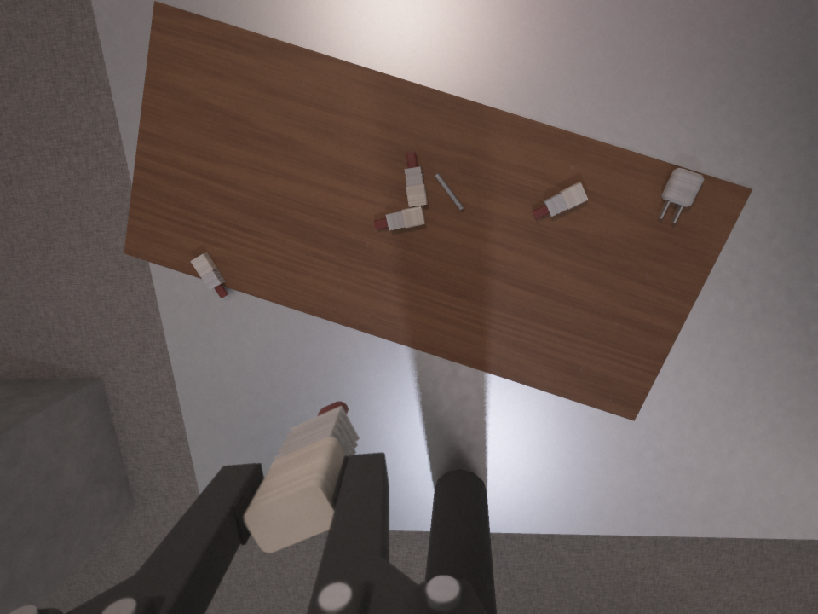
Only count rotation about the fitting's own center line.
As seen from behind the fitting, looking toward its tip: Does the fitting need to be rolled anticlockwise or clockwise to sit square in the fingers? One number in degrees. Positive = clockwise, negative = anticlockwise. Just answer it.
19

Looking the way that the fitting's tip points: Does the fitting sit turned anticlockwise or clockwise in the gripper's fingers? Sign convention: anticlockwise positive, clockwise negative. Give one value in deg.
19

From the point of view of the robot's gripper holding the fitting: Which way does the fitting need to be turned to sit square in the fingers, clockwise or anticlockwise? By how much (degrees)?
clockwise, 19 degrees

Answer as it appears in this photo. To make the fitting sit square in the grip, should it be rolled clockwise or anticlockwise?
clockwise
